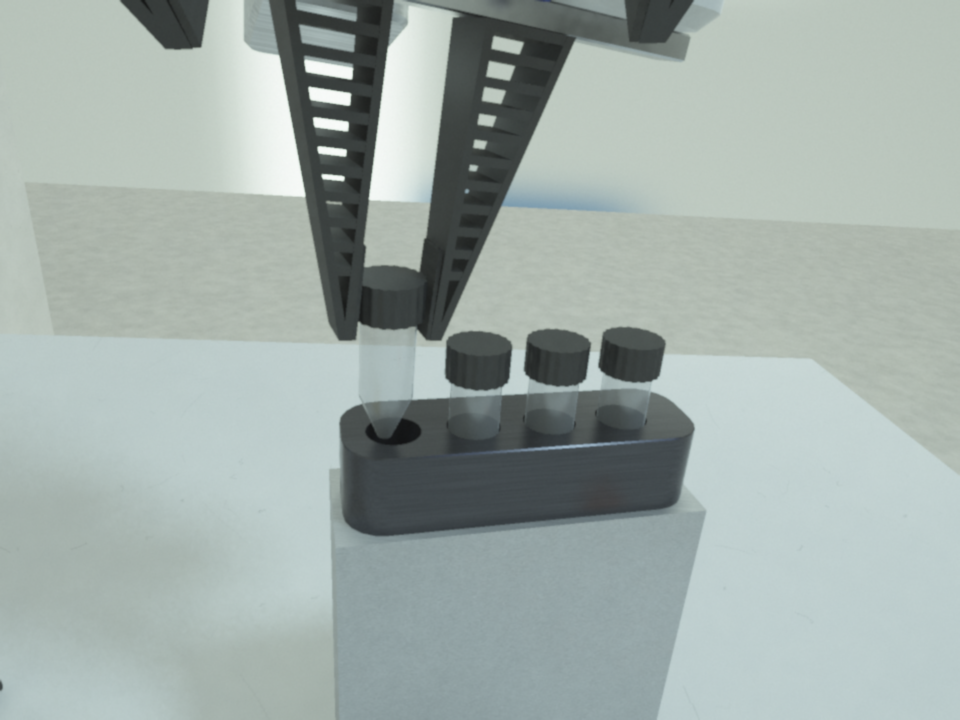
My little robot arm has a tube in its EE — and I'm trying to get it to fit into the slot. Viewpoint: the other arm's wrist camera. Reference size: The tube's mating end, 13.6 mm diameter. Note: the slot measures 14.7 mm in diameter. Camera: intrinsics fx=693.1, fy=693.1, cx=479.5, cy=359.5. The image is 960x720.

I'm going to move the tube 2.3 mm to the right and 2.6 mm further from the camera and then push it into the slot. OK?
Not yet. Tilt the tube's back end 3° further from the camera, pivoting on its tip. Then make that move, and push it straight in.
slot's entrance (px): [393, 430]
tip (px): [384, 435]
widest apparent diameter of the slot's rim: 57 px
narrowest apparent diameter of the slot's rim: 28 px
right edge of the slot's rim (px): [421, 430]
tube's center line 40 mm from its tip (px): [389, 289]
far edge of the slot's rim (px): [393, 417]
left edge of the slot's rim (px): [365, 430]
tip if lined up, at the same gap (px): [393, 430]
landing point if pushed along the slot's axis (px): [384, 435]
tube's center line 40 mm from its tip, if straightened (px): [386, 286]
